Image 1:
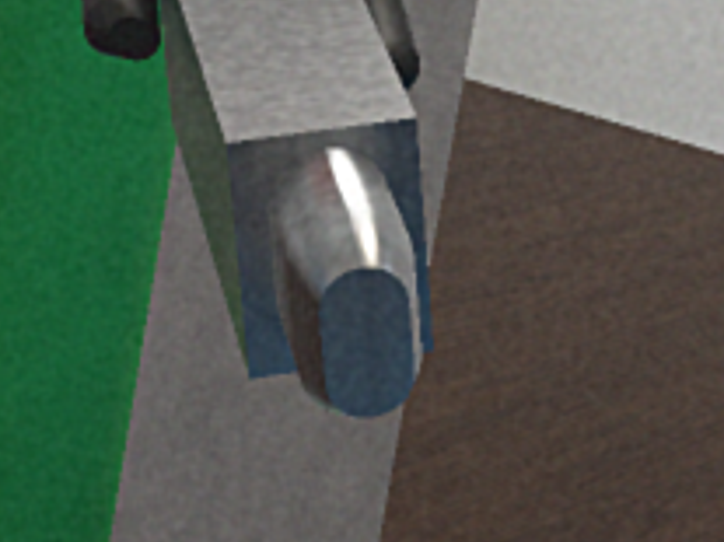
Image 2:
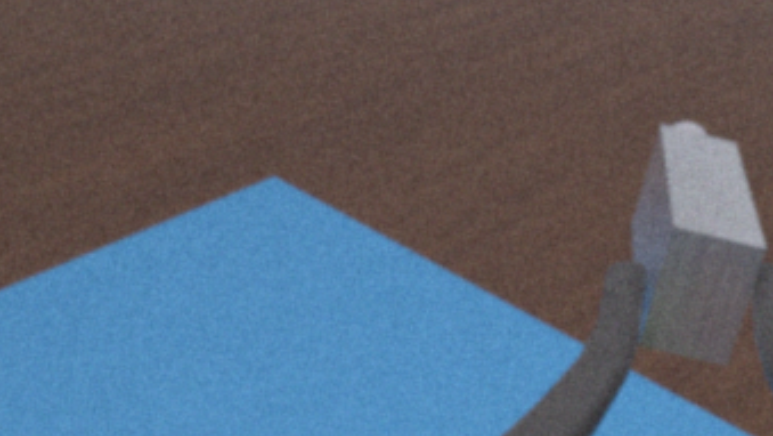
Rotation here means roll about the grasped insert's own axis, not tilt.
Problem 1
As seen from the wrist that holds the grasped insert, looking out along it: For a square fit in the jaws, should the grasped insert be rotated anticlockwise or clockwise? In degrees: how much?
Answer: Anticlockwise, 16 deg
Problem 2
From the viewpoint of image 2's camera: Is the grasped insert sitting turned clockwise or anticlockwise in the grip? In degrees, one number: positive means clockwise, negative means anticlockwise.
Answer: +16
